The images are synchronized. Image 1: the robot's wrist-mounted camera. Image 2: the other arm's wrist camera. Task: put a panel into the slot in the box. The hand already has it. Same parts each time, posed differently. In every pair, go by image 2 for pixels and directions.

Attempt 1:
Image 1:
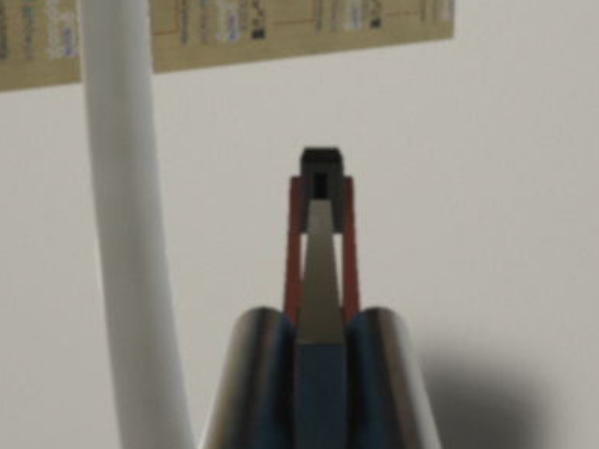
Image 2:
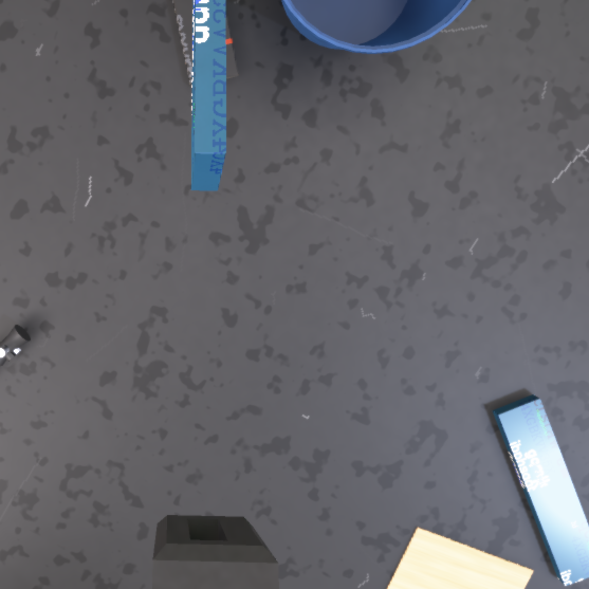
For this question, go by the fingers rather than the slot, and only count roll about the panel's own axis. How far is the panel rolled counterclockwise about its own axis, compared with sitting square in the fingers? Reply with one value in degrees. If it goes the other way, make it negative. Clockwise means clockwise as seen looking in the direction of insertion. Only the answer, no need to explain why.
0
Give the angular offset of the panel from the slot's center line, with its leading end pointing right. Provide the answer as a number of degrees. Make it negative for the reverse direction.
0
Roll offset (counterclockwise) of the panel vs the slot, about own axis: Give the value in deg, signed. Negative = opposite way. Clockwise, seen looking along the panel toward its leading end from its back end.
0
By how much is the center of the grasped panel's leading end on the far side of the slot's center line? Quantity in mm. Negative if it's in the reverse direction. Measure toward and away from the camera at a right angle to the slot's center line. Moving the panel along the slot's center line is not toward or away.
0.0
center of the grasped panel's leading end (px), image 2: [207, 173]
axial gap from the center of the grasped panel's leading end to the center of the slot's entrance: 64.4 mm

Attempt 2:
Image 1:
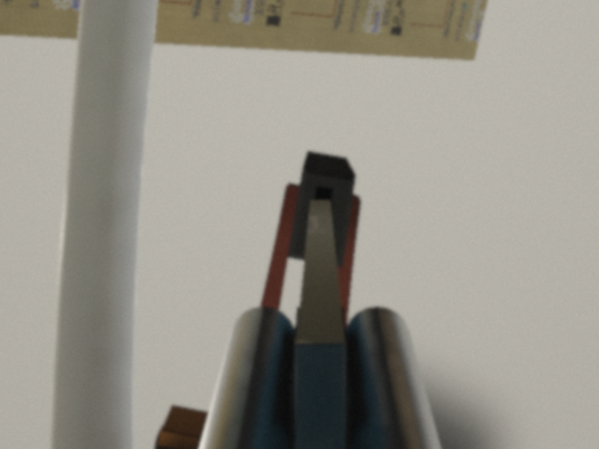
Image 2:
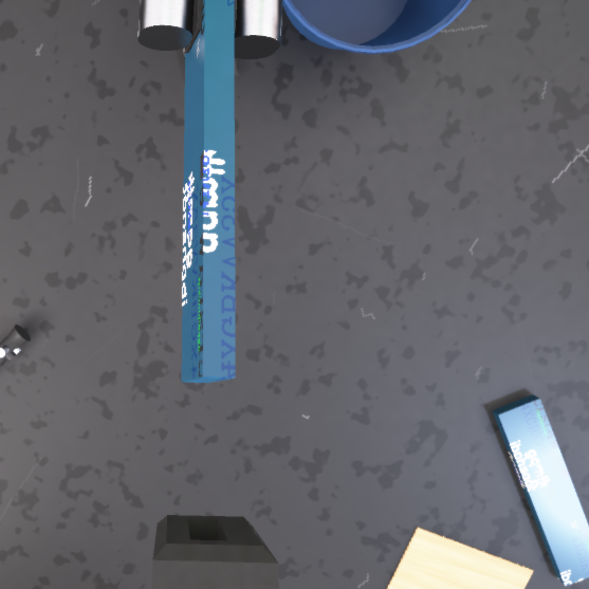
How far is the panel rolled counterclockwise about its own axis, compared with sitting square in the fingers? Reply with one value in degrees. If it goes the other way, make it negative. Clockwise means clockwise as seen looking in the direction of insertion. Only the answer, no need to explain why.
0
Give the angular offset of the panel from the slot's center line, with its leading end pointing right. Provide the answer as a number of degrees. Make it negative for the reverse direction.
0
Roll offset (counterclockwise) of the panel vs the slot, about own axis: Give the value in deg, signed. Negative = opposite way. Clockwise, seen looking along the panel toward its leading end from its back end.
10
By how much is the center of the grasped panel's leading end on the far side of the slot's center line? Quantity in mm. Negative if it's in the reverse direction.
0.0
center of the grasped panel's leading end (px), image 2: [206, 380]
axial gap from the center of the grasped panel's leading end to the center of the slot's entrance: 25.3 mm

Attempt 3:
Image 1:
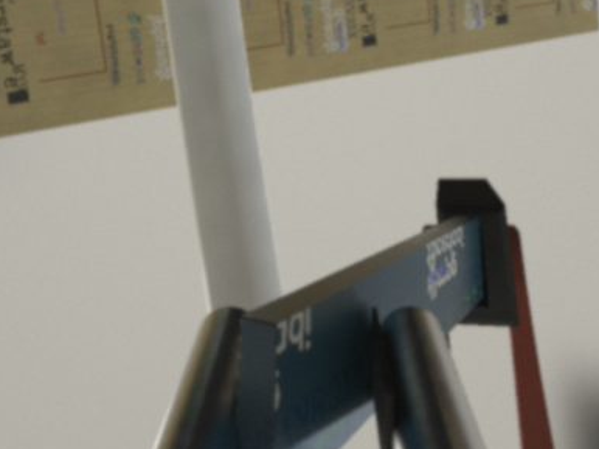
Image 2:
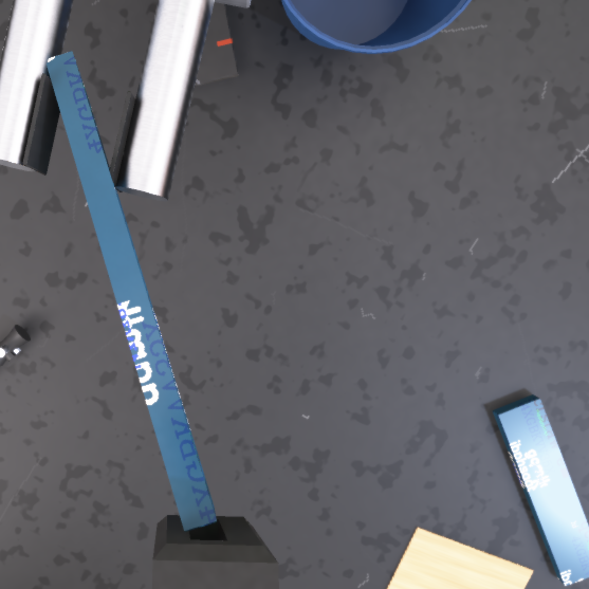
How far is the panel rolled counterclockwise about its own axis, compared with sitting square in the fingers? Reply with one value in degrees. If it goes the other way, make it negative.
-1
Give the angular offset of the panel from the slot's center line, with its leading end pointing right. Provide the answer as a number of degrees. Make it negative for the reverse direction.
18
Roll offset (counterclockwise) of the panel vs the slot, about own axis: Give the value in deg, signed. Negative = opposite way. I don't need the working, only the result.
-2
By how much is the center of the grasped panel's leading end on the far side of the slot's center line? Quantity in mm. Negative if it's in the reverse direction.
3.0
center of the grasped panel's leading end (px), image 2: [200, 518]
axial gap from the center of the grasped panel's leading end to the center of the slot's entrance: 1.1 mm
